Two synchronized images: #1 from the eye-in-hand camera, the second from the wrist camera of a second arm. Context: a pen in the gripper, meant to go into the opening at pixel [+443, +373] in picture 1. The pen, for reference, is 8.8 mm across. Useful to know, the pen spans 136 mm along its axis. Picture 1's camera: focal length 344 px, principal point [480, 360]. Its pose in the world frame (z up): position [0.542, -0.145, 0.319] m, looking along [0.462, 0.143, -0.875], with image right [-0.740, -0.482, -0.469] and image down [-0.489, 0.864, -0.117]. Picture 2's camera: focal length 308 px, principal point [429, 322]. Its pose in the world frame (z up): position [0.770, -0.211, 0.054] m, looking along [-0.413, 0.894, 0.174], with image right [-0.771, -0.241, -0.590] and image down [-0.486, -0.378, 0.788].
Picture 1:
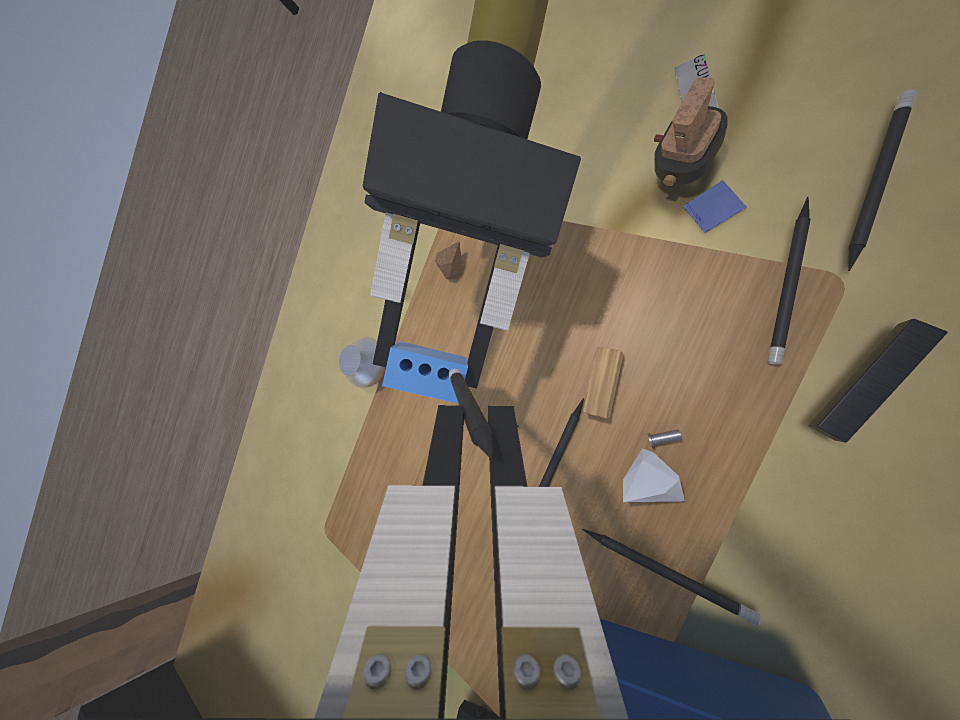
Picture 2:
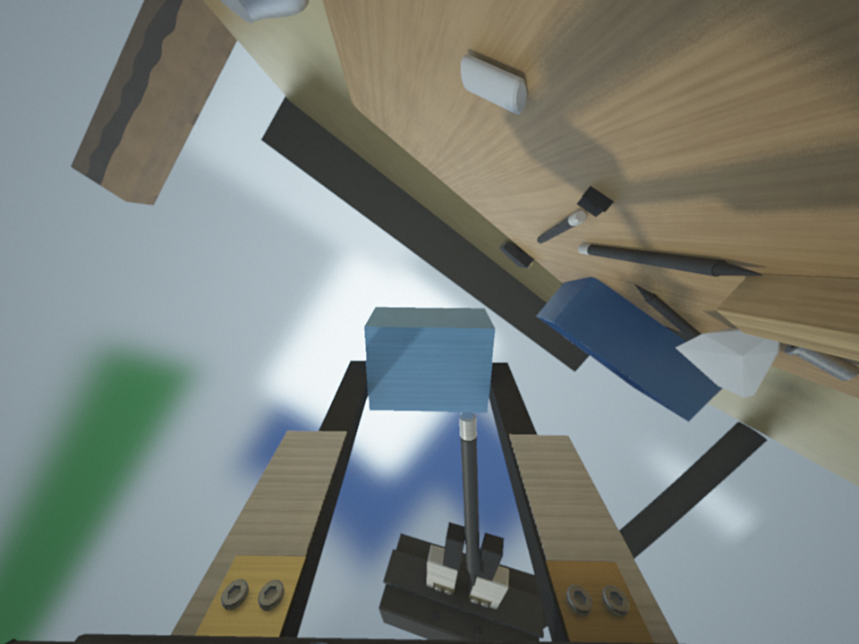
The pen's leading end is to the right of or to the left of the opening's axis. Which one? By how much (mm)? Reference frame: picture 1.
8 mm right

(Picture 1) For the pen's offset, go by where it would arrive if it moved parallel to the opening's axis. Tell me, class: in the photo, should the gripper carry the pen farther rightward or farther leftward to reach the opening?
It should carry it farther leftward.

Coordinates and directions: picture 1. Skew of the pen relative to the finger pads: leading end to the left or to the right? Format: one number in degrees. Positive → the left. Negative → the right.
9

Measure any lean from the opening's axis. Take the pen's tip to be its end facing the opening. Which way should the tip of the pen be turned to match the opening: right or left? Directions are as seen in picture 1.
Right

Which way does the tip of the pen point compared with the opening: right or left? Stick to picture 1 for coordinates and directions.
Left

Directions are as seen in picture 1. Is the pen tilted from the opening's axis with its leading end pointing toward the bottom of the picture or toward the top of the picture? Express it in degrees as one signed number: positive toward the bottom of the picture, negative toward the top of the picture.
-1

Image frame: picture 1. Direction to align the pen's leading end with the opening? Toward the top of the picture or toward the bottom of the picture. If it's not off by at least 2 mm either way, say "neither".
neither
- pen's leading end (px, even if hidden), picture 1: [454, 374]
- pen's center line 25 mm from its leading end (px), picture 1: [458, 382]
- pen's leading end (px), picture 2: [467, 414]
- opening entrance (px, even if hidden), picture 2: [452, 400]
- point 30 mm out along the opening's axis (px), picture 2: [450, 446]
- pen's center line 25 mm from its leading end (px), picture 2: [469, 453]
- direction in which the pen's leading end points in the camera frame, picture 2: [-0.07, -0.94, -0.34]
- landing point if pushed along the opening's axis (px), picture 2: [468, 403]
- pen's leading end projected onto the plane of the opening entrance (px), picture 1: [454, 372]
